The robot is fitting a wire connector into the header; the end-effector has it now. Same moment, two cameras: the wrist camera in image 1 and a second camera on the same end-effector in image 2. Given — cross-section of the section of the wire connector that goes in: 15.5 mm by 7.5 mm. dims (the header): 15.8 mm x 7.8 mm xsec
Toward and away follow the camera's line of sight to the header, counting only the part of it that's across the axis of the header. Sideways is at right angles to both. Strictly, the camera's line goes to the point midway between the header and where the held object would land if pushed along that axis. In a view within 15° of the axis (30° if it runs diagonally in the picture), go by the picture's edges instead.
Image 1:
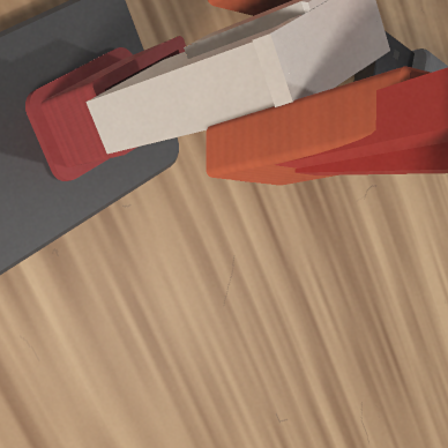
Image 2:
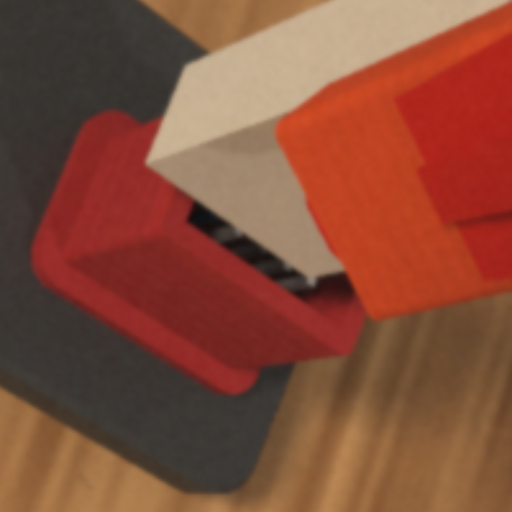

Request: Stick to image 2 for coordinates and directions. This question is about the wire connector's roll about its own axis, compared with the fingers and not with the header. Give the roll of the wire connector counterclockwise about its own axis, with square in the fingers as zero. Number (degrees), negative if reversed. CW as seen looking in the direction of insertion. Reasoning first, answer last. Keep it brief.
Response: Across its tip, its midline runs from (226,223) to (264,128)
Square in the fingers, that would run from (209,202) to (281,148)
So it's rolled about 31° counterclockwise
Answer: 31
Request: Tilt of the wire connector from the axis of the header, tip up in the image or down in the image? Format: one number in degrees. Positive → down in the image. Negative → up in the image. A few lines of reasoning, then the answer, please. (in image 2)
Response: Tip at (245,175)
10 mm back along its center line: (352,141)
If it were straight, that would be at (353,141)
The difference has a component of 0.1 px up in the image
At about 16.38 px/mm, that's 0.1 / 16.38 = 0.0 mm
Its back end leans asin(0.0 / 10) = 0° that way
Answer: 0
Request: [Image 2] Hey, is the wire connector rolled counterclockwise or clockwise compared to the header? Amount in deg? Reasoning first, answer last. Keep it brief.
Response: Across its tip, its midline runs from (226,223) to (264,128)
Matched to the header, that would run from (226,223) to (264,128)
So it's rolled about 0°
Answer: 0°
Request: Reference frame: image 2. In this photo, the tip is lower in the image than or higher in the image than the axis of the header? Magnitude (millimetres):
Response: Higher, 4.3 mm
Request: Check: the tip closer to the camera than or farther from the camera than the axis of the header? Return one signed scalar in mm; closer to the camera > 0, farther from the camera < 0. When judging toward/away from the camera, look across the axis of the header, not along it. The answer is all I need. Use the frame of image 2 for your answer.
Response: 4.6
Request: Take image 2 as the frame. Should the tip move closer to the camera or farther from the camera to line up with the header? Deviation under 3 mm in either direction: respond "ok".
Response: Farther
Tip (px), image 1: (134,106)
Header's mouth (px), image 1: (152,94)
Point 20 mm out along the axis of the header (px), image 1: (272,54)
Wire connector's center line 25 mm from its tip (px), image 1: (298,53)
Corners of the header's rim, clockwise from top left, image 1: (104,89), (178,49), (196,98), (124,140)
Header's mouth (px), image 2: (284,228)
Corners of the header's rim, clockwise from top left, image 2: (224,124), (376,235), (341,328), (185,221)
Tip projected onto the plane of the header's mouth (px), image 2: (222,183)
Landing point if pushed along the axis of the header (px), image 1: (122,110)
